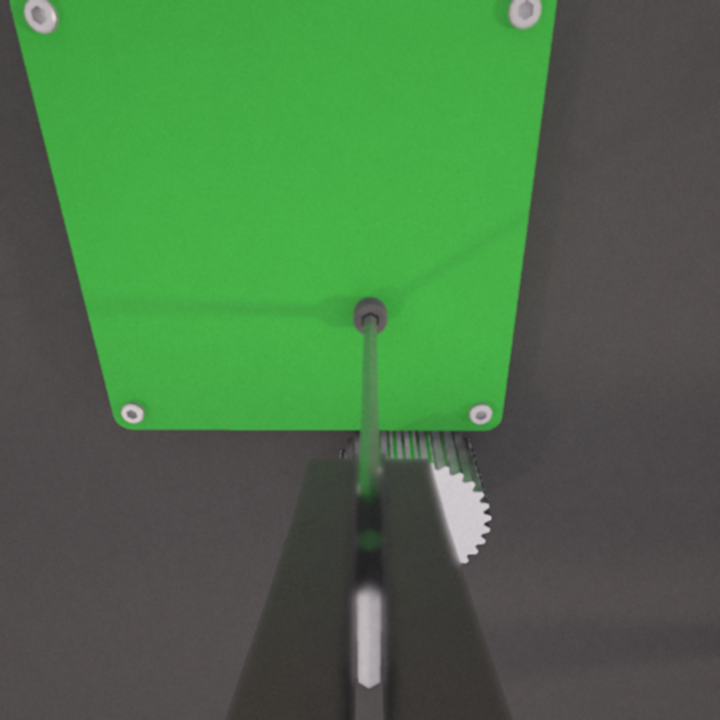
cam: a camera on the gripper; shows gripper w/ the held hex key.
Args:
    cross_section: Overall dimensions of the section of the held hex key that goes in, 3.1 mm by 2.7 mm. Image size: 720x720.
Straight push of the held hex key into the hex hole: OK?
Yes. It's lined up and straight, so push it straight in.
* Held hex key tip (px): [370, 321]
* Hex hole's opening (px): [370, 320]
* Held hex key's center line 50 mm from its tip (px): [369, 470]
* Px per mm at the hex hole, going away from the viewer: 4.3
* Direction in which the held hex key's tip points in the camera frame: [0.02, -0.46, 0.89]
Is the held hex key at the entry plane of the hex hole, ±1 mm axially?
Yes
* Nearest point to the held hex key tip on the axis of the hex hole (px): [370, 321]
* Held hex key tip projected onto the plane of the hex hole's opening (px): [370, 320]
